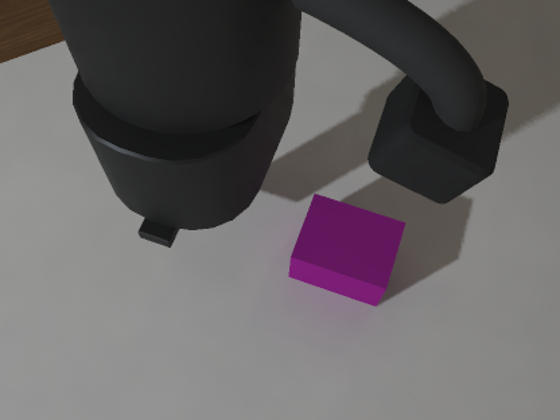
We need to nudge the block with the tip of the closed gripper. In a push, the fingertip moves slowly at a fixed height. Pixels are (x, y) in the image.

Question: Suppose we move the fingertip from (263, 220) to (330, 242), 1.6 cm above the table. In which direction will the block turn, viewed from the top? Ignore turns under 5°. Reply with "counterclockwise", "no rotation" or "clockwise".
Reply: no rotation
